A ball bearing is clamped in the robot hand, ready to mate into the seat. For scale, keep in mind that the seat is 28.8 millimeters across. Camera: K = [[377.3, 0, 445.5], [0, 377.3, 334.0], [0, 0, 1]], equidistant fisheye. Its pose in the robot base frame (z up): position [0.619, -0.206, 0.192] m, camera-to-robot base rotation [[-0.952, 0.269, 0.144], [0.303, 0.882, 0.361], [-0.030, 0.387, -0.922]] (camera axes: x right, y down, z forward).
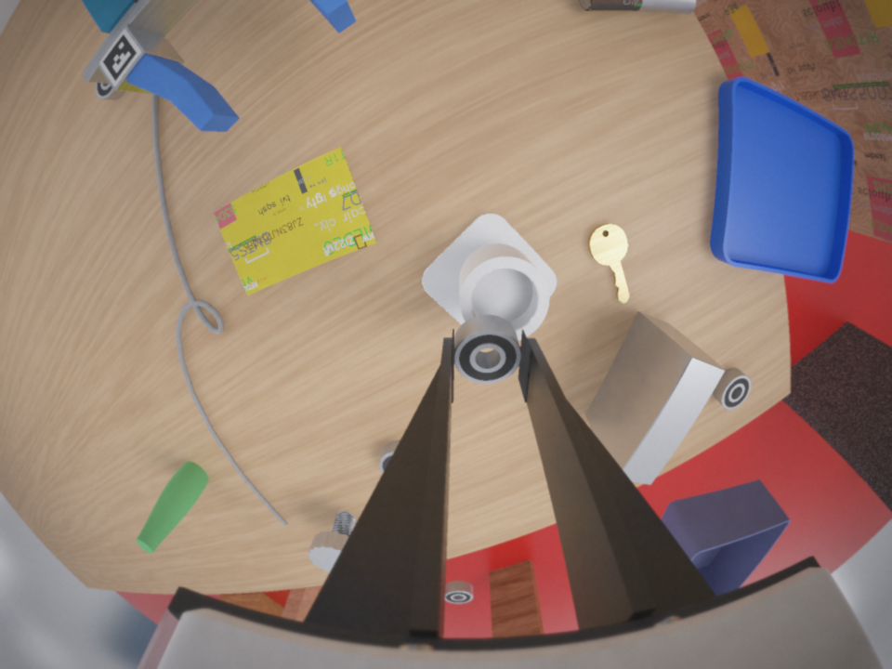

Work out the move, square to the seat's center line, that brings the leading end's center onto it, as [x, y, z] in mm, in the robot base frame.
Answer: [-12.9, -14.7, 0.0]
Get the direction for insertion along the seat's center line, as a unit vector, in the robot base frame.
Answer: [0.00, 0.00, -1.00]
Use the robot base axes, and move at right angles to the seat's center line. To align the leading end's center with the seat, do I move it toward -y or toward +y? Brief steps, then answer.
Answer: Move to the right ≈ 12.5 mm, along [-1.00, 0.02, 0.00]
Move away from the viewer ≈ -15.0 mm, along [0.02, 1.00, 0.00]
y: 12.5 × 0.02 + -15.0 × 1.0 = -14.8 mm
Answer: -y
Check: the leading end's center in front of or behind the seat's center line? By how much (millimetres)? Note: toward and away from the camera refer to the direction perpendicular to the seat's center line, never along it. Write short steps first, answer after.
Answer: Leading end at (485, 342), seat at (505, 301)
Gap along the axis ≈ 2.6 mm
Pushed straight in, it lands at (485, 339)
Its miss has a component of 32.2 px away from the viewer
Scale that way ≈ 2.14 px/mm
Offset = 32.2 / 2.14 = 15.0 mm
Answer: Behind, 15.0 mm
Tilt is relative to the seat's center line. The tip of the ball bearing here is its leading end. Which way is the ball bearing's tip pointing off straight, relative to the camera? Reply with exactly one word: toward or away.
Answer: toward
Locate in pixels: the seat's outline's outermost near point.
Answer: (497, 269)
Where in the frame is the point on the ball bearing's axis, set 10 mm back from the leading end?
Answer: (487, 355)
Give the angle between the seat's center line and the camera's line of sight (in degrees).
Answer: 19°
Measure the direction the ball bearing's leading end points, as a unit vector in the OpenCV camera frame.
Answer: [0.01, -0.55, 0.84]
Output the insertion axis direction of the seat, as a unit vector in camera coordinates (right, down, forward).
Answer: [0.03, -0.39, 0.92]
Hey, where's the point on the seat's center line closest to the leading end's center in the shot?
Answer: (505, 303)
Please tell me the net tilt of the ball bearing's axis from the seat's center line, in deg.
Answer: 10°
